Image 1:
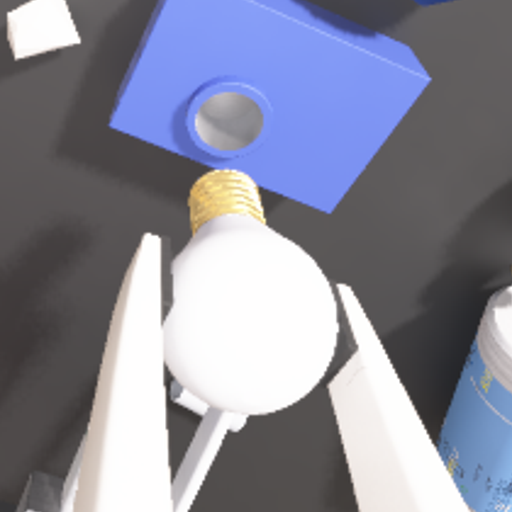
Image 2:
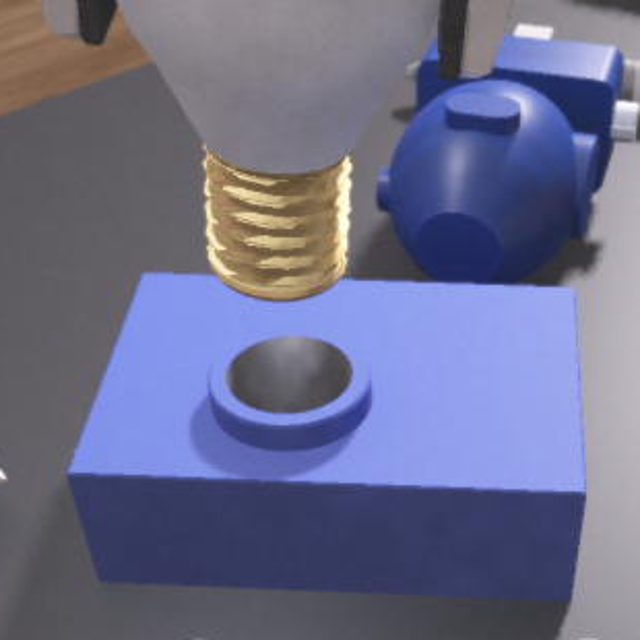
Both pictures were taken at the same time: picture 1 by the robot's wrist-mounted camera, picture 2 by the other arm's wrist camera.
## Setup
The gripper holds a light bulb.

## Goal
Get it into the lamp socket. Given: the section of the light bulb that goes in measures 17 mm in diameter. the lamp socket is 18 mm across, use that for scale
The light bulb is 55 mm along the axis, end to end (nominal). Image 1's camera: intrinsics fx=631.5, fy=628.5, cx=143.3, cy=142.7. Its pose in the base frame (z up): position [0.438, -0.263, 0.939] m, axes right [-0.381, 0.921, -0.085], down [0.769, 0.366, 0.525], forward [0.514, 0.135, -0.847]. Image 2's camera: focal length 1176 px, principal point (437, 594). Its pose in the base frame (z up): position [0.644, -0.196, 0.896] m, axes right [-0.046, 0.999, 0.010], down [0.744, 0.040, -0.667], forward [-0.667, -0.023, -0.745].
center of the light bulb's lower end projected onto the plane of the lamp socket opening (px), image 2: (292, 408)
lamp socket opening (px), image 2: (289, 373)
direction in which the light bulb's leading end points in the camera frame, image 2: [-0.10, 0.66, 0.75]
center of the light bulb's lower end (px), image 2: (277, 265)
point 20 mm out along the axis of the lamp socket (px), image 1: (231, 163)
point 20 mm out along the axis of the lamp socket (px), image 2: (276, 248)
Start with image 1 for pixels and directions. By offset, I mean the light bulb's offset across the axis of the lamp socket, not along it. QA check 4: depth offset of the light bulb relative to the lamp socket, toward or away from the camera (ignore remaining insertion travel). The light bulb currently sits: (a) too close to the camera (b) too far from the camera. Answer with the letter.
b
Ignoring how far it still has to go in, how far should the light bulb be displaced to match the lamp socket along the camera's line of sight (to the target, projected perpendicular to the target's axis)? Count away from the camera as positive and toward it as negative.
-7.4 mm
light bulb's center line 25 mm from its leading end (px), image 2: (277, 63)
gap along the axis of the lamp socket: 22.4 mm
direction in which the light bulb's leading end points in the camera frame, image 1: [0.00, -0.56, 0.83]
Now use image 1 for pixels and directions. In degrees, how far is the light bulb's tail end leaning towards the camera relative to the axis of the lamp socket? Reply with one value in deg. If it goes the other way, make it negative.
-3
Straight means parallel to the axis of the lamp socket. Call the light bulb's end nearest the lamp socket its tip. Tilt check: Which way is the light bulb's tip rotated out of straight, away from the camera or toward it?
The tip is rotated 3° toward the camera.
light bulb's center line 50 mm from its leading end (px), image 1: (252, 372)
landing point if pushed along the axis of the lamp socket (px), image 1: (221, 146)
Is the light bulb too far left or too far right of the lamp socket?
left
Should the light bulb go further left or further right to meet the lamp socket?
right
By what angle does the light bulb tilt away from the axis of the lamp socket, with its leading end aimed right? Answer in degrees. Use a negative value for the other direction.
-5
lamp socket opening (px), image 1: (229, 122)
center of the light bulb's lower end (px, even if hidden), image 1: (223, 195)
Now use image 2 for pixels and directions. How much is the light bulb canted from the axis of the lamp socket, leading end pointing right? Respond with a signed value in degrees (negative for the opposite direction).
-5
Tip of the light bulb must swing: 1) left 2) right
2
